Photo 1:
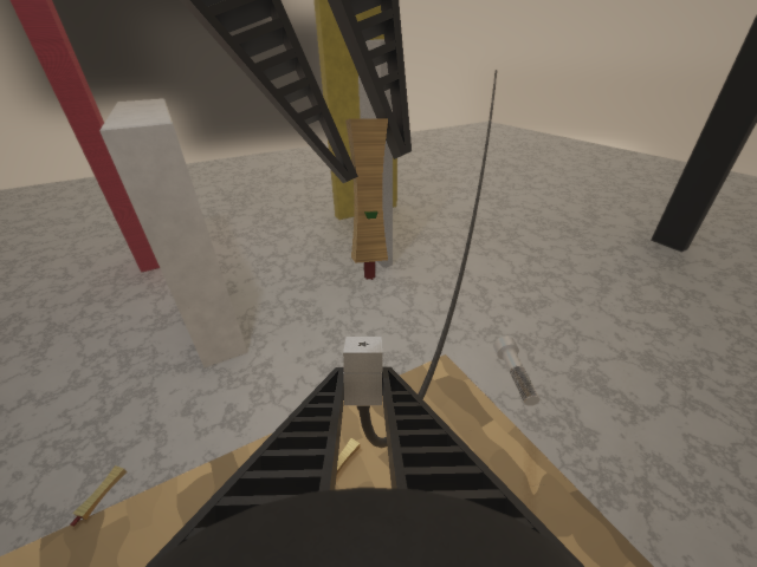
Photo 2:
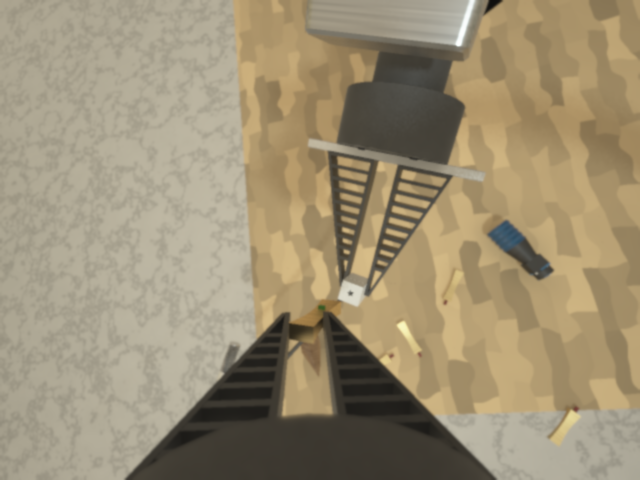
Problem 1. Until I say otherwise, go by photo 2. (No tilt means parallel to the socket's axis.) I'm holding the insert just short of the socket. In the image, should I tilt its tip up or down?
Up

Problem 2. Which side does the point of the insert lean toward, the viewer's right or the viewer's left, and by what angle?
The viewer's left, 3°

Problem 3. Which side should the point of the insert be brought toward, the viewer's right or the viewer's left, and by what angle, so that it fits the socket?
The viewer's right, 3°

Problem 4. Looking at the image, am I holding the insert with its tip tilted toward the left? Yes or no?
Yes

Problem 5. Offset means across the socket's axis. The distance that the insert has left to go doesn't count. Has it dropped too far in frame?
No

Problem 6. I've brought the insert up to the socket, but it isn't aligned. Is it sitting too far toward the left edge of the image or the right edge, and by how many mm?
The left edge, 2.1 mm
